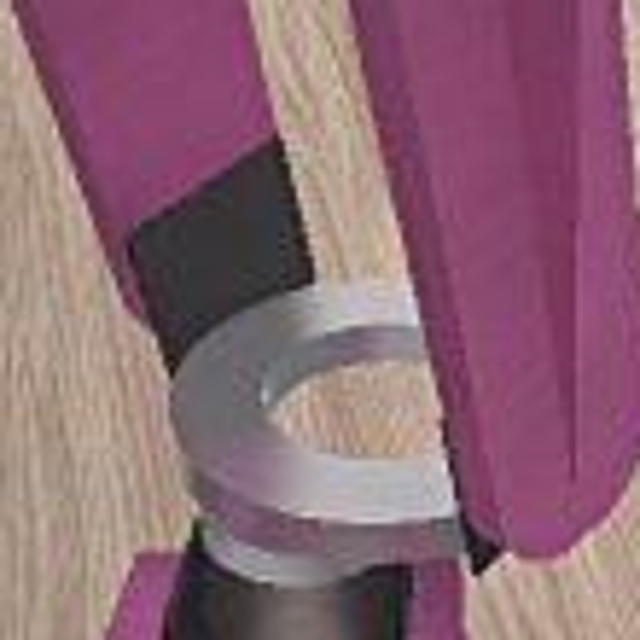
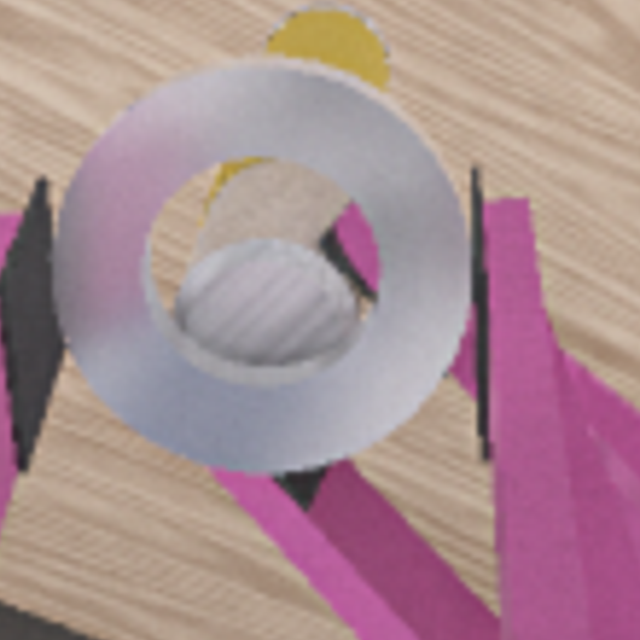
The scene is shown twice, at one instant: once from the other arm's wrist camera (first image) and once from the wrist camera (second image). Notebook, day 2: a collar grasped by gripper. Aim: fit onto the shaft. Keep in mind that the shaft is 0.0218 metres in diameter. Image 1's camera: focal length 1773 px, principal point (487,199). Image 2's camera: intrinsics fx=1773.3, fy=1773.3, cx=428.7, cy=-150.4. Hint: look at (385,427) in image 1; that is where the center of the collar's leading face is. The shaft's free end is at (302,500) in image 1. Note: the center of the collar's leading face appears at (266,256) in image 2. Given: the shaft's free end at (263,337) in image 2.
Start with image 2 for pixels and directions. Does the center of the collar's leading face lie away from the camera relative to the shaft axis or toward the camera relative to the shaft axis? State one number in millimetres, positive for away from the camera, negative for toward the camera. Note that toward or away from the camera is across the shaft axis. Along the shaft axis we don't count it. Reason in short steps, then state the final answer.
Image 2: leading end at (266,256), shaft at (263,337)
Image 1: leading end at (385,427), shaft at (302,500)
Let g be the gap along the axis, d the offset away from image 2's camera, and s the offset to the right in image 2
s ≈ -1.8 mm
In image 2 it looks -8.4 mm out along the axis: 0.4 g + 0.92 d + 0.01 s = -8.4
In image 1 it looks 7.0 mm out along the axis: 0.79 g - 0.25 d - 0.56 s = 7.0
Solving: g = 4.1 mm, d = -10.9 mm
=> -10.9

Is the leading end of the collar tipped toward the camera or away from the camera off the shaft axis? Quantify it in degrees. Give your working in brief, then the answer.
If it were straight, the collar would be seen about 21° from end-on
It's seen about 21° from end-on
Its back end leans 21 - 21 = 0°
=> 0 degrees
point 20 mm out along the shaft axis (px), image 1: (292,339)
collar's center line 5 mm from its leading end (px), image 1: (384,388)
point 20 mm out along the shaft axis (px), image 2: (244,416)
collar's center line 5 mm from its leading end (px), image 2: (261,272)
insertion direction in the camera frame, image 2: [0.00, -0.13, 0.99]
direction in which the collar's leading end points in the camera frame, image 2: [0.01, -0.12, 0.99]
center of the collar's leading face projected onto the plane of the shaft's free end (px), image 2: (269,243)
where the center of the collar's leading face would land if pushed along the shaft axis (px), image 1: (386,458)

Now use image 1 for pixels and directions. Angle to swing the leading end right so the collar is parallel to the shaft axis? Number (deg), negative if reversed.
0
